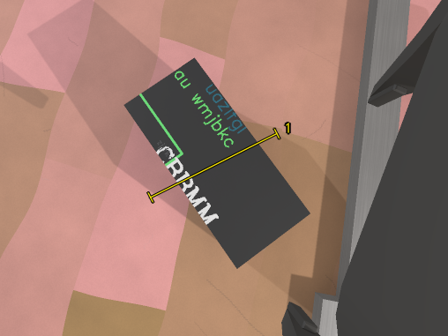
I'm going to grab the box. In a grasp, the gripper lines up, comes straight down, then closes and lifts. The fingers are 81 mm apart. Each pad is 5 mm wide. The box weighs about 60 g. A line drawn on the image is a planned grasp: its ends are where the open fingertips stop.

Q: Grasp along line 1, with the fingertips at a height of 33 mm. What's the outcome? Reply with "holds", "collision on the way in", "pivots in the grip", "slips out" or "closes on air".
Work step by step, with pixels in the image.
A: Open fingertips: (150, 197) and (276, 133)
Way in: clear.
The fingers overlap it by 20 mm from their tips.
Width at the pads: 45 mm
Once gripped, the pads press on it about 10° from head-on.
Weight: about 60 g
Center of mass: (212, 162), 2 mm horizontally from the middle of where it's gripped
The pads can hold that.
Answer: holds
